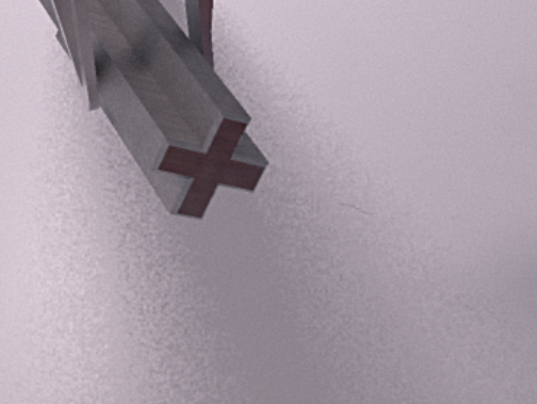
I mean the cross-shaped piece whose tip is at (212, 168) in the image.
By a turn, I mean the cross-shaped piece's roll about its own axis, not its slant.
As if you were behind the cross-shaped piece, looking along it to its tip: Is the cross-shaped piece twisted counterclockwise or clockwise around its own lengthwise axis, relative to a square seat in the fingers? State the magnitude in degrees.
counterclockwise, 31°

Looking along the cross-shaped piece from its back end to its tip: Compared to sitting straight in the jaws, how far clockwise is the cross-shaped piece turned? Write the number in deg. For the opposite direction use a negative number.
-31
